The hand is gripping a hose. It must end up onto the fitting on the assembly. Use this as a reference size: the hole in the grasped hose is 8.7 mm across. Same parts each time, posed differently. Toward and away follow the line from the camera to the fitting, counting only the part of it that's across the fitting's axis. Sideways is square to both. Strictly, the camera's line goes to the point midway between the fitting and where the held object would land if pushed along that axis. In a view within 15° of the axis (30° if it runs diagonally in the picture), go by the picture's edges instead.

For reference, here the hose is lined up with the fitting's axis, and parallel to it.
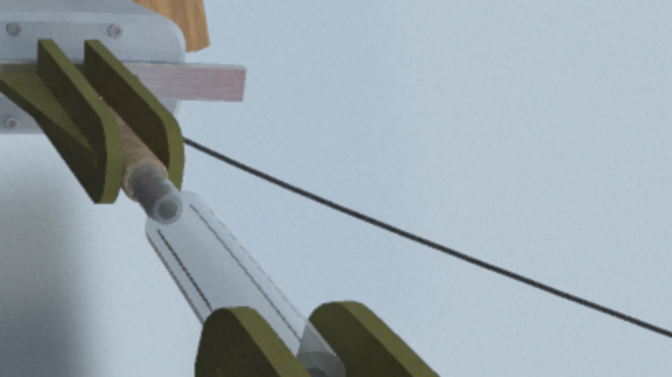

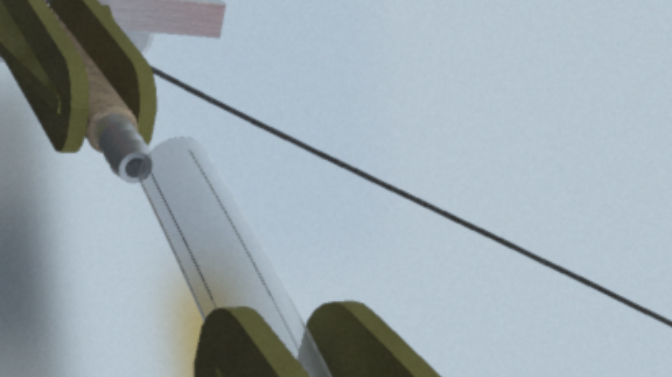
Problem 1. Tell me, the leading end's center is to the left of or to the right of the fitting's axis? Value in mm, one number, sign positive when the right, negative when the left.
6

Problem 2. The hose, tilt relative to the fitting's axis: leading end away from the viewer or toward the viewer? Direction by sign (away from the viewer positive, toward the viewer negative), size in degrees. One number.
-10

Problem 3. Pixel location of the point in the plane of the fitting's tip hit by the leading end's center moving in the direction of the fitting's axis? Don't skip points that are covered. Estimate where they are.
(170, 162)

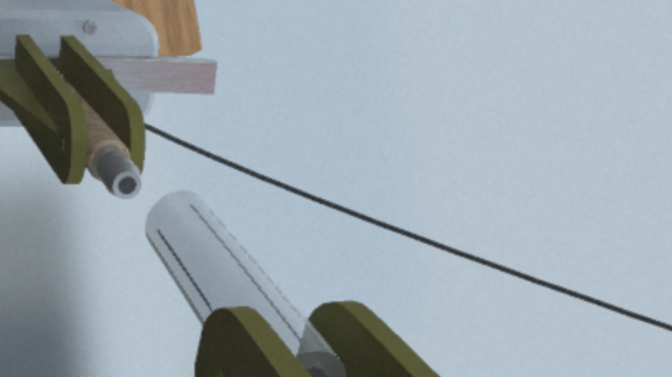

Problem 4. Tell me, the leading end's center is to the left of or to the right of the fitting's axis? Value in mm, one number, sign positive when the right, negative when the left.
5

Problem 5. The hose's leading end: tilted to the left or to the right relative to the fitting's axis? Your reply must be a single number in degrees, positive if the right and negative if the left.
0

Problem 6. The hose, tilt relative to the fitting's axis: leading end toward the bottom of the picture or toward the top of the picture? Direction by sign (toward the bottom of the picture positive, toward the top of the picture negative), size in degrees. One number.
-1

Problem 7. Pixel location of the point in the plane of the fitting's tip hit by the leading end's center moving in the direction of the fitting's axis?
(147, 184)

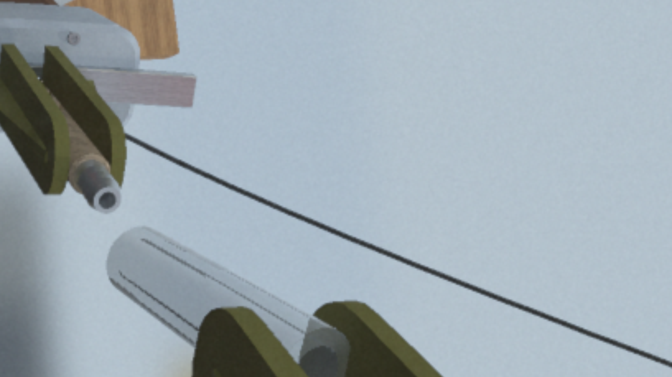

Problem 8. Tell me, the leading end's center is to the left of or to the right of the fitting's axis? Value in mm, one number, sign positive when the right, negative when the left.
-1

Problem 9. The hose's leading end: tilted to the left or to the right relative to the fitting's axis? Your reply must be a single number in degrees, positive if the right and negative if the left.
-8

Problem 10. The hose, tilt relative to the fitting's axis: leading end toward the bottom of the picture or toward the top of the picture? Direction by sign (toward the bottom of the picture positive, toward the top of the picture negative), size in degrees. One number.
11

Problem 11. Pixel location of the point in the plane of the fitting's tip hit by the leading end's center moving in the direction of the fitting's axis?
(101, 205)

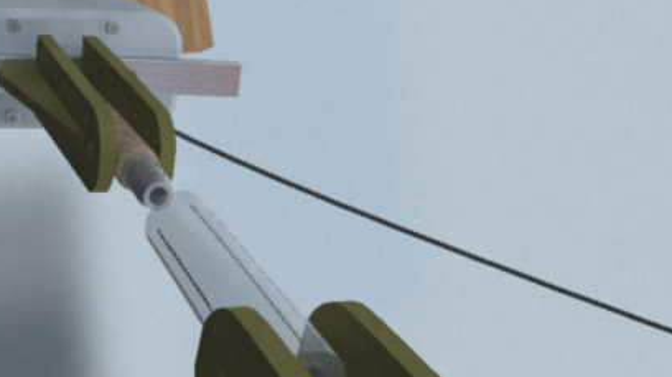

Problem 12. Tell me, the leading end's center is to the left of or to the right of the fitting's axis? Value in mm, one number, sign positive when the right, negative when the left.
0

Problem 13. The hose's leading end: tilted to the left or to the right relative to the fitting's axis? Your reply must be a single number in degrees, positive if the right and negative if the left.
0

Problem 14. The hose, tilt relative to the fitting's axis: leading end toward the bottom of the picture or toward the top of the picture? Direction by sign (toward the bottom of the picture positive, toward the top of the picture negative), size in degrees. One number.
0

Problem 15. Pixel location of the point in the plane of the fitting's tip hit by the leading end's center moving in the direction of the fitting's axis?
(158, 196)

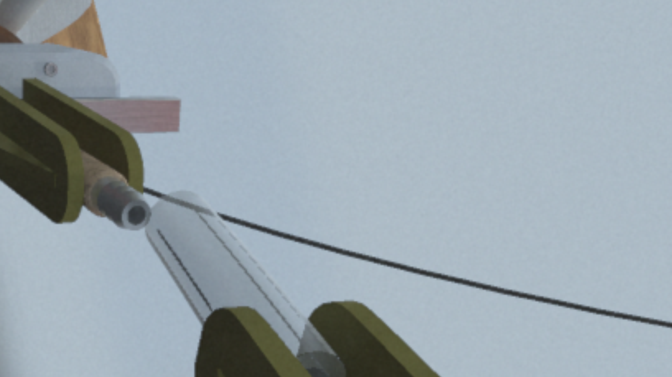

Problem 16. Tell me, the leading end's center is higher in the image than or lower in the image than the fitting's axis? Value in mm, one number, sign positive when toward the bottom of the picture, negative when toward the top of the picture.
-3

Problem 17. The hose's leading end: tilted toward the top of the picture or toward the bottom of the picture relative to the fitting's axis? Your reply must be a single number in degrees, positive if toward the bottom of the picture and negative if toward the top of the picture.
-10

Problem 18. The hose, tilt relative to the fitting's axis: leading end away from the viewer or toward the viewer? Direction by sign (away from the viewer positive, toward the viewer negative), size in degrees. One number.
3

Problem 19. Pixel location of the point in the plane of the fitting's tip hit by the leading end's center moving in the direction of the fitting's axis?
(159, 210)

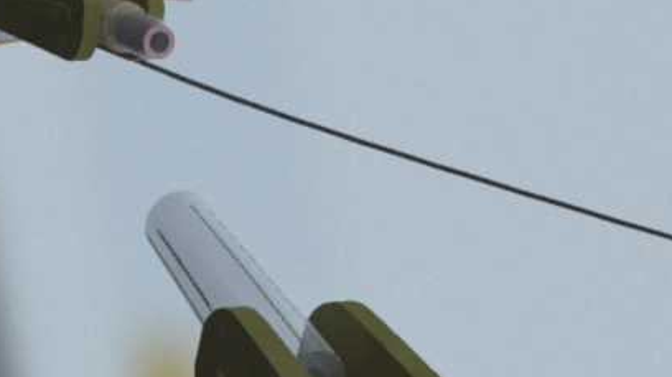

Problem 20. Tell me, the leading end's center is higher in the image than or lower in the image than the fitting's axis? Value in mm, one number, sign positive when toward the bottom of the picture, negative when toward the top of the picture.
26

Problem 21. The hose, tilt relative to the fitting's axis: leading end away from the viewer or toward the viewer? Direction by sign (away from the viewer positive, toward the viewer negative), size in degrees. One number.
6

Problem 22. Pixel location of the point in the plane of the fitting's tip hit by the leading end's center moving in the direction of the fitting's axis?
(160, 206)

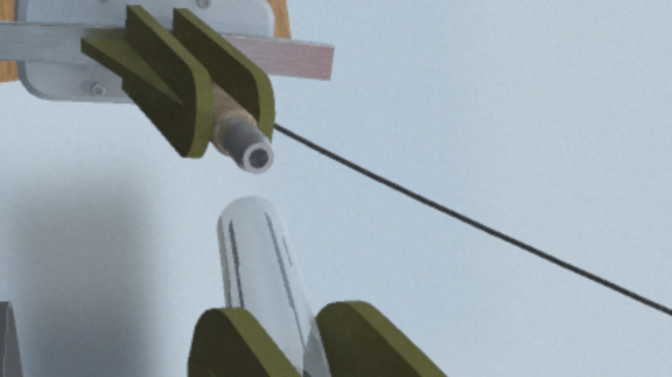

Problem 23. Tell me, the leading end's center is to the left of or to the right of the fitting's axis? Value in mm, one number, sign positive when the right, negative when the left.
-1

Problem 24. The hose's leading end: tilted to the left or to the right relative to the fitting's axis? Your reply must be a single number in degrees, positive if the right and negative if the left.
12

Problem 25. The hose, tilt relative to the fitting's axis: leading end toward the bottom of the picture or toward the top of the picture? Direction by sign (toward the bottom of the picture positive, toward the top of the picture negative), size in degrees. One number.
0

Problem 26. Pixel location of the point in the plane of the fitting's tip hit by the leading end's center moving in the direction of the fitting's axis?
(245, 220)
